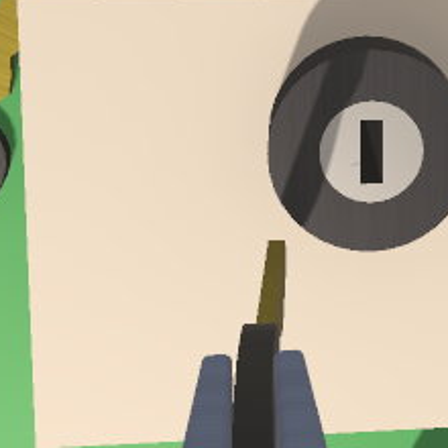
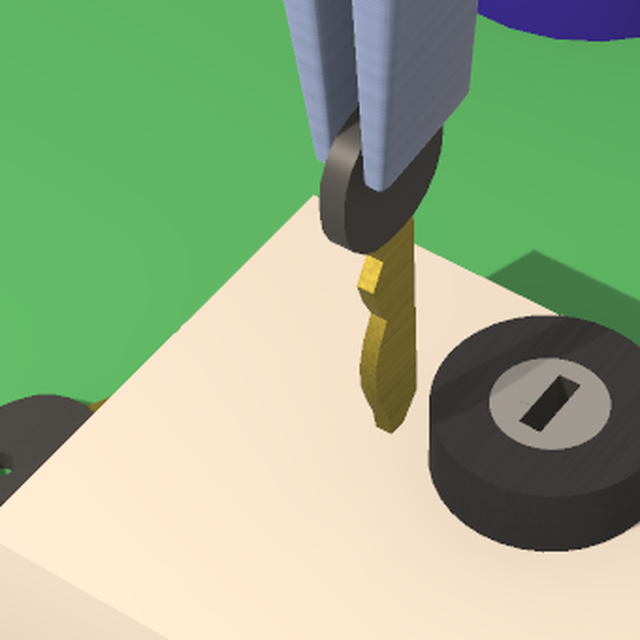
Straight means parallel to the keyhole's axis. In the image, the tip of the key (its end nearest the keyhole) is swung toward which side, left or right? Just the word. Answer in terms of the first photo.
right
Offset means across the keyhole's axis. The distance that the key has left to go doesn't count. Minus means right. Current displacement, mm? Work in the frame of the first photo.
13.8 mm
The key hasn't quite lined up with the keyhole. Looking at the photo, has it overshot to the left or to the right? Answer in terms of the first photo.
It has overshot to the left.
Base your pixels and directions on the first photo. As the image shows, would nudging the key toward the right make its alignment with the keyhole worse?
No
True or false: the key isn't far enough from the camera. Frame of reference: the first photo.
False
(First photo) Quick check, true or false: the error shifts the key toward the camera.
False
